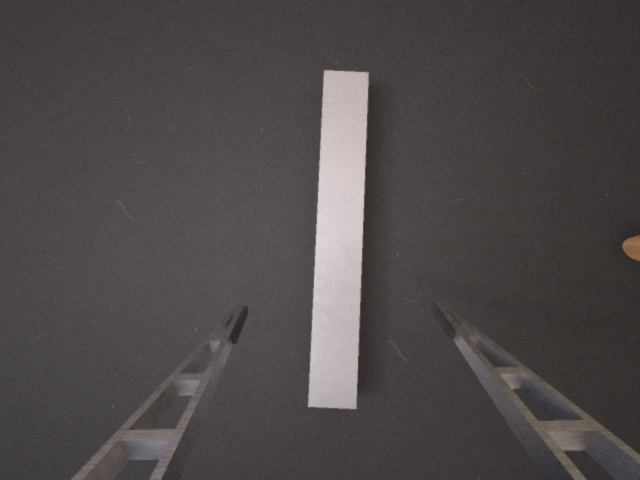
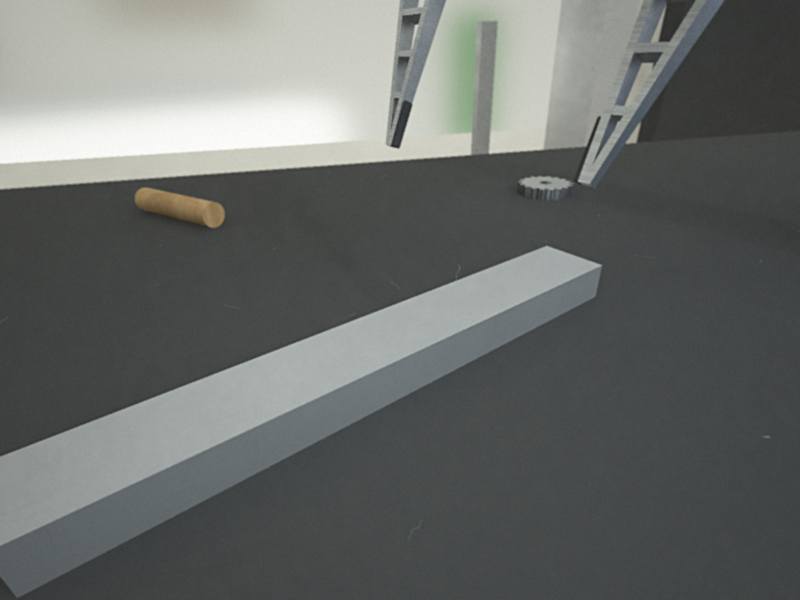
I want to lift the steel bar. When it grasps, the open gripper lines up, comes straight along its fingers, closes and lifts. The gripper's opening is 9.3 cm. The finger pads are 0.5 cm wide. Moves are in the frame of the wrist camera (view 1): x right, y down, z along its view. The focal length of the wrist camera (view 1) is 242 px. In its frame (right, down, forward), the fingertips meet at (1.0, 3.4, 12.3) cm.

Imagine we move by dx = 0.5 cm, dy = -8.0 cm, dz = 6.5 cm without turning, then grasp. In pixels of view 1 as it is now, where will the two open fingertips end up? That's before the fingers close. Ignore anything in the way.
(279, 182) and (399, 180)

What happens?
The fingers miss it, and close on air.
